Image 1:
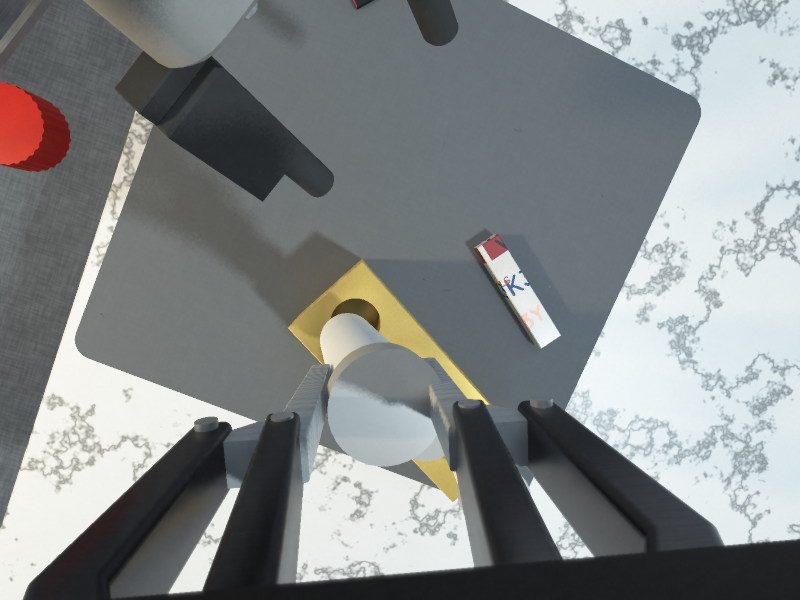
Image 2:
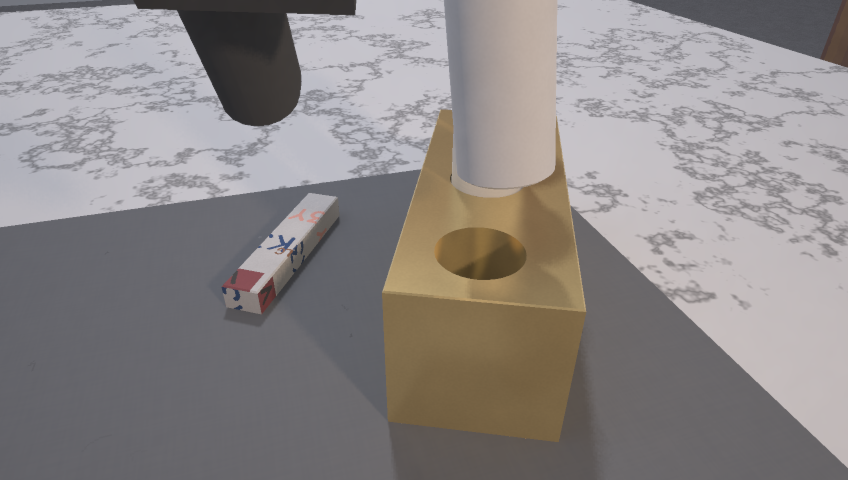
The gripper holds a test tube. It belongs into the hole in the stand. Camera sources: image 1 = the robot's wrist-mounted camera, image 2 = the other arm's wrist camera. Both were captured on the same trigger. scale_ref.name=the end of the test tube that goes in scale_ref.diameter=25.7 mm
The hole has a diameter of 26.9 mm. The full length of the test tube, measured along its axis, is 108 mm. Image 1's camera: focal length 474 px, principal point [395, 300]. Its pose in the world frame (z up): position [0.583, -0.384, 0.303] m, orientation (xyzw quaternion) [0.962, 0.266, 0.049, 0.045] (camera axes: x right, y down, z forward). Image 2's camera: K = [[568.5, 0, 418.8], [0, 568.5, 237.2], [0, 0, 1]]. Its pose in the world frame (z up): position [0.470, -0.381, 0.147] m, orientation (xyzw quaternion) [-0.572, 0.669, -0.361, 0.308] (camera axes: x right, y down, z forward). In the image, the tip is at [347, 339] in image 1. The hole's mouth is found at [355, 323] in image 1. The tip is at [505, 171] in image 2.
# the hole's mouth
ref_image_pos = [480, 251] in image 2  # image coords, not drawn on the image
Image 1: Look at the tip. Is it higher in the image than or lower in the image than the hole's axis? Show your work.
Tip at [347, 339], hole at [355, 323]
Gap along the axis ≈ 26.5 mm
Pushed straight in, it lands at [348, 329]
Its miss has a component of 6.4 px down in the image
Scale that way ≈ 1.85 px/mm
Offset = 6.4 / 1.85 = 3.5 mm
=> lower
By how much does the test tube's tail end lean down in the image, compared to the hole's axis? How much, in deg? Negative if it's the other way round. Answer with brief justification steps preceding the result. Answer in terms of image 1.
Tip at [347, 339]
50 mm back along its center line: [360, 361]
If it were straight, that would be at [343, 365]
The difference has a component of 3.5 px up in the image
At about 2.61 px/mm, that's 3.5 / 2.61 = 1.3 mm
Its tail end leans asin(1.3 / 50) = 1° that way, so its tip points down in the image
=> -1
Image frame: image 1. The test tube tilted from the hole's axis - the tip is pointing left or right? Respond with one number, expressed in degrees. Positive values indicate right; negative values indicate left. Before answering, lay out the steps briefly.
Tip at [347, 339]
50 mm back along its center line: [360, 361]
If it were straight, that would be at [343, 365]
The difference has a component of 17.0 px right
At about 2.68 px/mm, that's 17.0 / 2.68 = 6.3 mm
Its tail end leans asin(6.3 / 50) = 7° that way, so its tip points left
=> -7
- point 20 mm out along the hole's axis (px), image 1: [355, 329]
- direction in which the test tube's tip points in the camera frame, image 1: [-0.20, -0.08, 0.98]
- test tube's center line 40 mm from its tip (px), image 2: [500, 11]
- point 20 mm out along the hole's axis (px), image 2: [484, 191]
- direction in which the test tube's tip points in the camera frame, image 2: [0.10, 0.87, 0.48]
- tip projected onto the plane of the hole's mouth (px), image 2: [497, 253]
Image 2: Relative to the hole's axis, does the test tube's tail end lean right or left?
left
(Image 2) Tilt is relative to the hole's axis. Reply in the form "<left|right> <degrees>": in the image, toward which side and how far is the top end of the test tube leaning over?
left 6
